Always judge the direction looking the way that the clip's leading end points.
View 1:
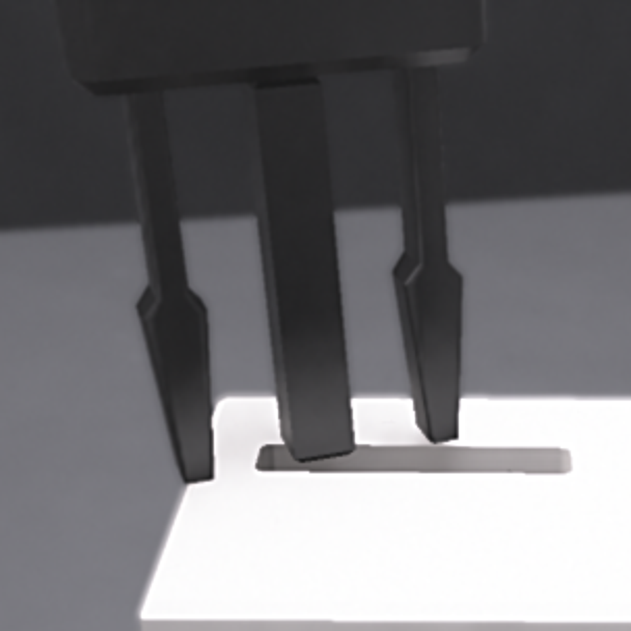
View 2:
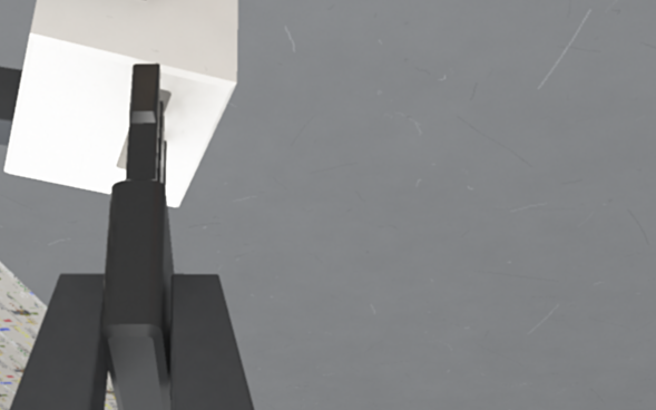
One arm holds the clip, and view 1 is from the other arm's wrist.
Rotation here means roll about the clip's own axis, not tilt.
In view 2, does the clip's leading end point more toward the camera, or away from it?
away
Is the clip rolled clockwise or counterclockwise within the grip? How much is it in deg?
counterclockwise, 4°
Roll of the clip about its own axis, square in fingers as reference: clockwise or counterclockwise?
counterclockwise
